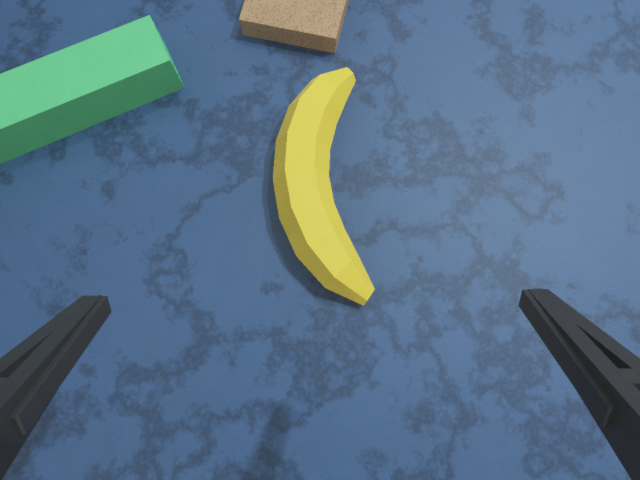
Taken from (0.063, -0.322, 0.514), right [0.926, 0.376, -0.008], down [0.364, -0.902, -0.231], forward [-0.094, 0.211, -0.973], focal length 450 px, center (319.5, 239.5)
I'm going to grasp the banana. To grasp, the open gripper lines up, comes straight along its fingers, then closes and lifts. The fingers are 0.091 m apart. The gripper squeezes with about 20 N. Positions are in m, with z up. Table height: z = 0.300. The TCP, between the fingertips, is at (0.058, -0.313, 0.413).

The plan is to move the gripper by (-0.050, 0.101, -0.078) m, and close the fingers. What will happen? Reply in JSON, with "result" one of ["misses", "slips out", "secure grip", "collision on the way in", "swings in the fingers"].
{"result": "misses"}

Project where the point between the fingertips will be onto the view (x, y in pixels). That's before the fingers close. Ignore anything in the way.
(301, 66)
